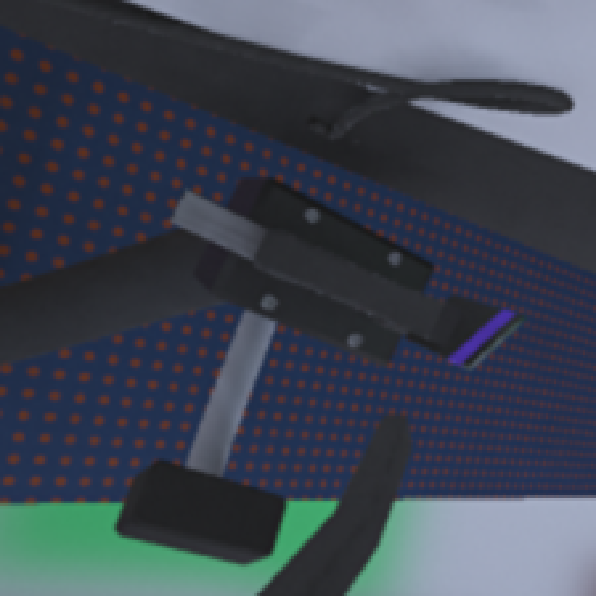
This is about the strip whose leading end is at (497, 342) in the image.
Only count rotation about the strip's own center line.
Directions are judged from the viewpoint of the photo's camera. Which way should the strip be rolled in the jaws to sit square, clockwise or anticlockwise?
anticlockwise

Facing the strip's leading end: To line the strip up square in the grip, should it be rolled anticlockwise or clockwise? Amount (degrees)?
25 degrees anticlockwise

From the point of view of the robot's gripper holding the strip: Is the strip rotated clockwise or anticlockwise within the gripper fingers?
anticlockwise
